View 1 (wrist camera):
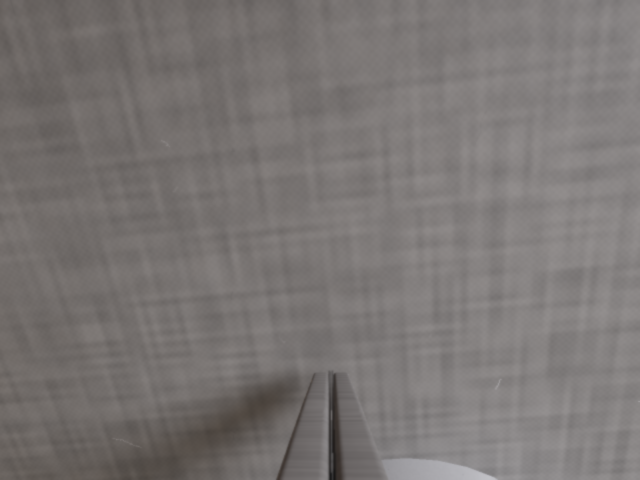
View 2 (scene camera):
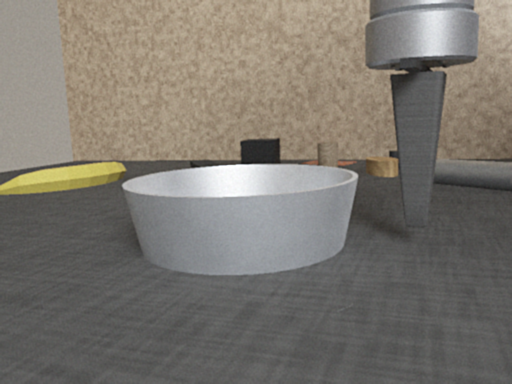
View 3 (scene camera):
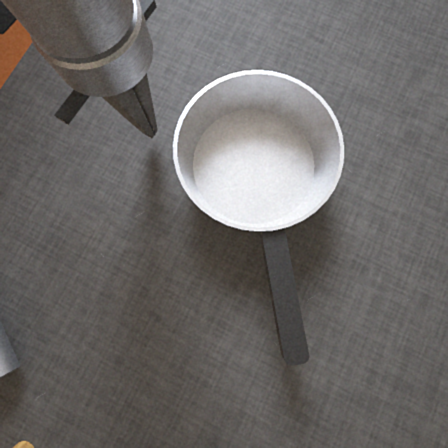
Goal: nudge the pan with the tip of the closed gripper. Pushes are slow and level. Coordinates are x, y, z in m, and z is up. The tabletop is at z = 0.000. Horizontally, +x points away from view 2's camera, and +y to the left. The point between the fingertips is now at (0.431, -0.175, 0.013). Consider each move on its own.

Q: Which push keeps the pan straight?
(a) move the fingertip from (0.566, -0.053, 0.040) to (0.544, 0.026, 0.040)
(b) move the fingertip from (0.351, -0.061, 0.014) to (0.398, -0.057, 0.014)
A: (b)
